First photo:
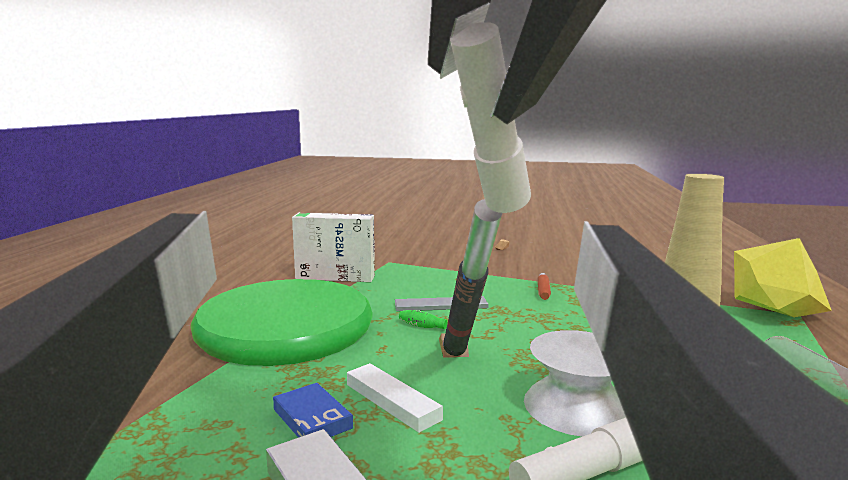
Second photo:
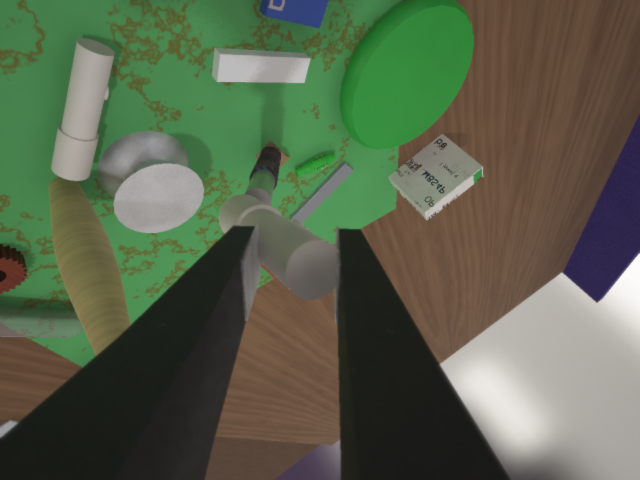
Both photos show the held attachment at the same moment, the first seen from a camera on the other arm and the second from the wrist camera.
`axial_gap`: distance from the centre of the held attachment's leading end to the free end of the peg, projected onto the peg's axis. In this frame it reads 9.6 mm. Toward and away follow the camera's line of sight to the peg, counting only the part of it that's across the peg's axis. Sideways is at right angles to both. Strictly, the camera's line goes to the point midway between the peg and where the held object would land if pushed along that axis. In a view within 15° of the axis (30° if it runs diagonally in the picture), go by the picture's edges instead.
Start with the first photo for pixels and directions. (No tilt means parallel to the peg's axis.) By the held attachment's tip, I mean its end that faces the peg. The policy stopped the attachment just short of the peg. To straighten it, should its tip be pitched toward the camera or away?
Its tip should be pitched away from the camera.

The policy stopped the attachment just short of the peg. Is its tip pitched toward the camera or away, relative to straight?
Its tip is pitched toward the camera.

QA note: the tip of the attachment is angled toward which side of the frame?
Right

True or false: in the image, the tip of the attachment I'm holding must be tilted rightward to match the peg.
False

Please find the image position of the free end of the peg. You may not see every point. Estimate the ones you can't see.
(488, 210)

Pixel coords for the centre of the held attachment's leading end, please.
(508, 197)

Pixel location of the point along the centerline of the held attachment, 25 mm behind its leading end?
(497, 147)

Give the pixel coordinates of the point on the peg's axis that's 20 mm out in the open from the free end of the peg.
(496, 178)

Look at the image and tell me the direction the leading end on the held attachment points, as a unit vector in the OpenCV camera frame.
[0.25, 0.70, 0.67]

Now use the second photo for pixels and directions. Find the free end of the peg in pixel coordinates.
(256, 202)

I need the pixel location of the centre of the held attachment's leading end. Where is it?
(242, 217)

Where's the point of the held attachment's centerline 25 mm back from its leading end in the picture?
(261, 231)

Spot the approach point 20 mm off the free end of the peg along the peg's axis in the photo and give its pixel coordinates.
(252, 215)

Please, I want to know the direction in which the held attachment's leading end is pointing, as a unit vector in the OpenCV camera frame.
[-0.42, -0.24, 0.88]

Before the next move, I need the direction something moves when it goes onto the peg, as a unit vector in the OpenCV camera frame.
[-0.07, -0.32, 0.94]

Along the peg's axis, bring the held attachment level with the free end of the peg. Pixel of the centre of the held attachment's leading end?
(244, 211)

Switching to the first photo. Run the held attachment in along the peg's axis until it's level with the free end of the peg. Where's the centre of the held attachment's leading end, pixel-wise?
(503, 212)

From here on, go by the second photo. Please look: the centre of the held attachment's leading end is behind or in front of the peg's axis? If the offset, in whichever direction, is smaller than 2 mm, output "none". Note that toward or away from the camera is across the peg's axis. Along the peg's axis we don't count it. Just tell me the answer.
Behind

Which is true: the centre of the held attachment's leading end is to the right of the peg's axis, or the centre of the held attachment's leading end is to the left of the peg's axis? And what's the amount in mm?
3.5 mm left

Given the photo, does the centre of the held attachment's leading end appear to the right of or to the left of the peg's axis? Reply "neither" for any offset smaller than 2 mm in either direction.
Left
